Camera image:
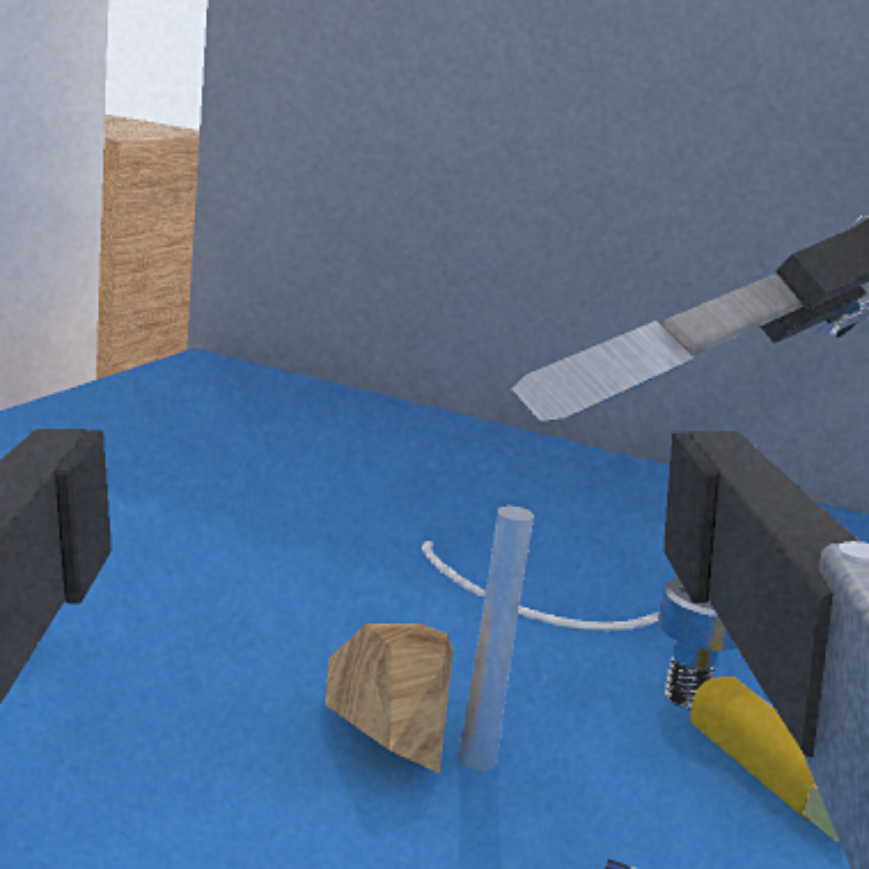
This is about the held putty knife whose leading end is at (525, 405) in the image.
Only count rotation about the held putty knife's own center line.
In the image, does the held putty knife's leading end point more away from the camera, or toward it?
toward
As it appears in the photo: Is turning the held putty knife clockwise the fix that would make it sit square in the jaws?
yes
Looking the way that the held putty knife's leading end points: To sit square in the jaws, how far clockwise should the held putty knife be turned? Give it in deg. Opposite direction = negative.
-8
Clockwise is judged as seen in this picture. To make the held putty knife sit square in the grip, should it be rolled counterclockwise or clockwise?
clockwise
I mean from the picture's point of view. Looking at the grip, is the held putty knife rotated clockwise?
no
